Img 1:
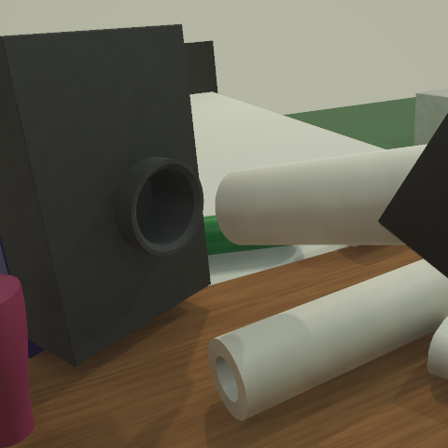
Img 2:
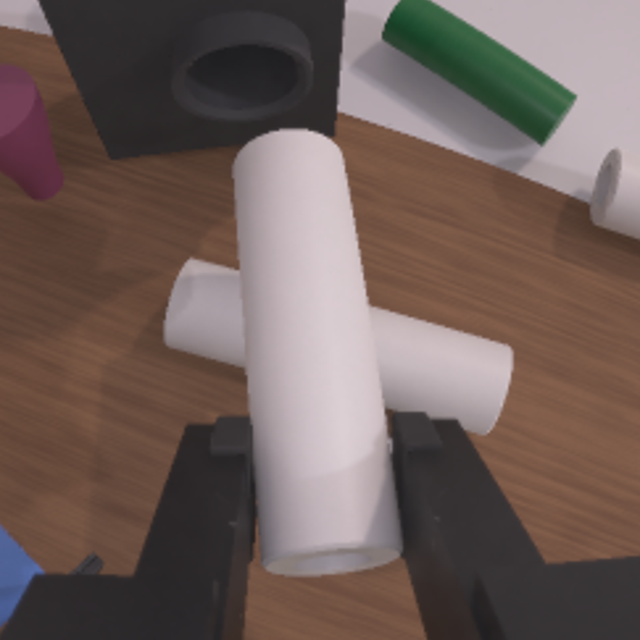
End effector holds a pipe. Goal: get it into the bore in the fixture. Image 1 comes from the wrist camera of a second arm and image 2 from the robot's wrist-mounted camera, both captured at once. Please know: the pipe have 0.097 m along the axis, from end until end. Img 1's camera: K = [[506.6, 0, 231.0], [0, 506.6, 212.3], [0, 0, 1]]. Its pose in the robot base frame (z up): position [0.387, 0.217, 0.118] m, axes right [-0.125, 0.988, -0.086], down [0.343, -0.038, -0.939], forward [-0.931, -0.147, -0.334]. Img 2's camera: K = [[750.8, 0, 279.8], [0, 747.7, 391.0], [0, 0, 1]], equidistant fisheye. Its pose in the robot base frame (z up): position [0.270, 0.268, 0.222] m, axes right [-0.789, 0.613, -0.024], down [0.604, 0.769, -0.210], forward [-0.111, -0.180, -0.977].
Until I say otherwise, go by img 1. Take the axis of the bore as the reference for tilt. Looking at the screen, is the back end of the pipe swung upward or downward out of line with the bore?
upward
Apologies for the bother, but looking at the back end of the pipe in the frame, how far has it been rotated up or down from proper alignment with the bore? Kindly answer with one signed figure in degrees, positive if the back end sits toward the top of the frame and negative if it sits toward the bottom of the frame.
+10.7°
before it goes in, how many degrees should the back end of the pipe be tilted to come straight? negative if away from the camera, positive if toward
-5.2°
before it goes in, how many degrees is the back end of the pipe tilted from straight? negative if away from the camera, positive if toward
+5.2°
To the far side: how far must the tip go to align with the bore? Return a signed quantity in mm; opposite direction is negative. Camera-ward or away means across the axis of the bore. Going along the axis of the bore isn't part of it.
-7.8
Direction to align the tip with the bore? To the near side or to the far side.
near side
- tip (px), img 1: [241, 207]
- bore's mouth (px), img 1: [170, 208]
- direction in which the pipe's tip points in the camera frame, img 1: [-0.73, 0.04, 0.68]
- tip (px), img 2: [288, 167]
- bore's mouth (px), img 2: [242, 84]
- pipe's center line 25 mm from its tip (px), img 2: [298, 248]
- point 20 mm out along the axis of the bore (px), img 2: [248, 147]
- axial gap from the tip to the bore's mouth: 27.9 mm
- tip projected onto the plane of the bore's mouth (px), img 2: [278, 77]
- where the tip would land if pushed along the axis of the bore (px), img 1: [187, 197]
